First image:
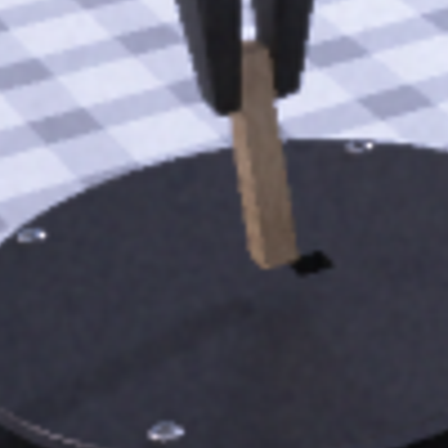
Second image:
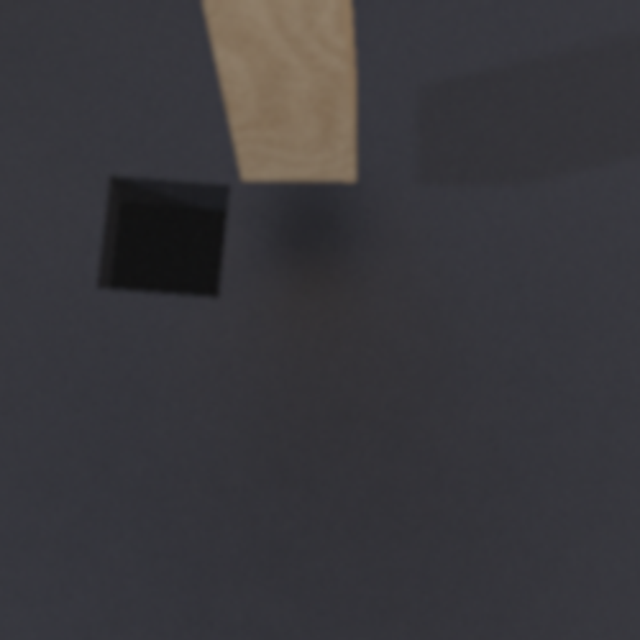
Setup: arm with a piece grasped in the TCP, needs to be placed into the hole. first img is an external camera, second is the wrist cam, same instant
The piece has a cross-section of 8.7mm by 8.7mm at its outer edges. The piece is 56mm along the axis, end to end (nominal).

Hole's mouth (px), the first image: (310,263)
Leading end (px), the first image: (274,258)
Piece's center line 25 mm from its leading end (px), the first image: (260,166)
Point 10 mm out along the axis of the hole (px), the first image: (306,228)
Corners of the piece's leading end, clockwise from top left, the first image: (250,256), (282,246), (298,259), (265,270)
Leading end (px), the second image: (299,128)
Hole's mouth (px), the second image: (164,236)
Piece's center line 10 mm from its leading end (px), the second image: (289,57)
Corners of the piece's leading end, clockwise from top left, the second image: (243,75), (355,76), (355,181), (242,180)
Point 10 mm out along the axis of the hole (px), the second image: (143,175)
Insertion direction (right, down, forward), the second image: [-0.03, 0.18, 0.98]
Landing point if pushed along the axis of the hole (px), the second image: (306,178)
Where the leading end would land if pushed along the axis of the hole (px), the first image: (278,285)
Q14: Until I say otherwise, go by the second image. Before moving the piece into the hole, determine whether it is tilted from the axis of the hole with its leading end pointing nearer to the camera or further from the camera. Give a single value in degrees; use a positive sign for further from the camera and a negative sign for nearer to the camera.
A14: +1
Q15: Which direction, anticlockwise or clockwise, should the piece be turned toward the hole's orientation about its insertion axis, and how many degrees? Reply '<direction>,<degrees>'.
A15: clockwise,5
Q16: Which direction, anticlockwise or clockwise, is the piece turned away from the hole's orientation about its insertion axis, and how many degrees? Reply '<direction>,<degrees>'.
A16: anticlockwise,5
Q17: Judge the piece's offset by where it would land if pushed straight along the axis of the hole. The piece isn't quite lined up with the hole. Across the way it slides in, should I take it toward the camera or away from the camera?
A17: toward
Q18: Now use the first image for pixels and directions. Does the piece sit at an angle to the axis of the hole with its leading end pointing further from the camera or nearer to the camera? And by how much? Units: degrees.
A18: 1° nearer
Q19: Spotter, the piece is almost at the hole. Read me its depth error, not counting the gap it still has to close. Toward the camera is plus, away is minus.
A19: +9.2 mm
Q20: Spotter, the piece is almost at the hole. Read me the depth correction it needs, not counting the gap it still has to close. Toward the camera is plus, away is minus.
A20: -9.2 mm
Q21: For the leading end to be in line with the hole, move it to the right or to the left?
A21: Right
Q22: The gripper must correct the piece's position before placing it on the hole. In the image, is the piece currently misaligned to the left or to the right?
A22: To the left
